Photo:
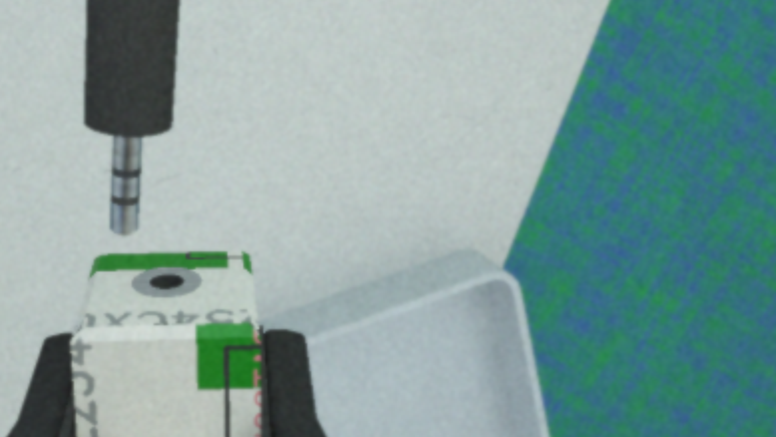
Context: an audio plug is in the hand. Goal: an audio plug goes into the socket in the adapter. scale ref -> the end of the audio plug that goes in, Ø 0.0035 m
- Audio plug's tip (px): (123, 231)
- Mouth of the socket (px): (166, 281)
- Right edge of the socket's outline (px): (184, 280)
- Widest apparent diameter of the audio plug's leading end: 20 px
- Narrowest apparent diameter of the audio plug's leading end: 9 px
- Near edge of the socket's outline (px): (167, 289)
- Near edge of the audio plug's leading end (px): (123, 236)
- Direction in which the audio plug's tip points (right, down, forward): [-0.09, 0.94, 0.34]
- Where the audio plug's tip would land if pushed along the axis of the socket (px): (126, 279)

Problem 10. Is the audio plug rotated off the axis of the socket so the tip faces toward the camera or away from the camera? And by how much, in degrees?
Away, 4°
